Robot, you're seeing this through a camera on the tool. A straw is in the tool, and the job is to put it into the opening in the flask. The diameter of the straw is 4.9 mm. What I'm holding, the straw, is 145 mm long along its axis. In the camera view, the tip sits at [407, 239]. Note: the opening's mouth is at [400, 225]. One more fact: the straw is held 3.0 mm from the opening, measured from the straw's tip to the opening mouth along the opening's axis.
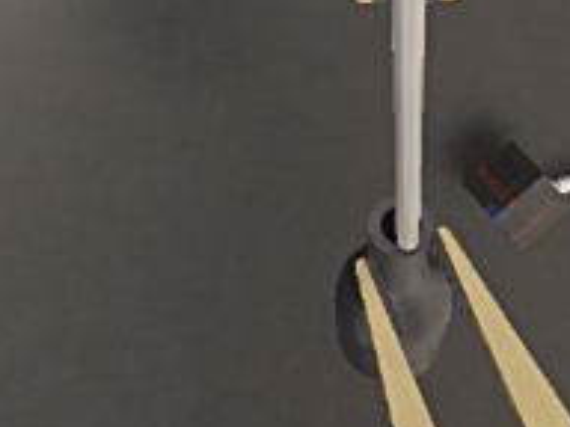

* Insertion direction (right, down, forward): [0.04, 0.44, 0.90]
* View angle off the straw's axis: 17°
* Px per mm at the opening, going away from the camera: 4.1
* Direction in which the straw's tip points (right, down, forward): [0.08, 0.44, 0.89]
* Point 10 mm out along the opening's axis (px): [402, 211]

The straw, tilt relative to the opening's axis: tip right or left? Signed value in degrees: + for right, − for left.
2

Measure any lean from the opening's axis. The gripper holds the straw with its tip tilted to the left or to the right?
The tip is tilted to the right.

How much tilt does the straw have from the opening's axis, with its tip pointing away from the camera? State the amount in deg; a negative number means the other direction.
0

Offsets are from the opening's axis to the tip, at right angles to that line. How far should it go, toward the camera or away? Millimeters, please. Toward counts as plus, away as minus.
-4.2 mm

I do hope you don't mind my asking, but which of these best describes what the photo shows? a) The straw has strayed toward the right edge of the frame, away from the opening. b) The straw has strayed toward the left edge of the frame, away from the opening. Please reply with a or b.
a

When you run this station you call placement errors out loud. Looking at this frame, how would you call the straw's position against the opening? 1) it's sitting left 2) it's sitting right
2
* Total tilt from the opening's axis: 2°
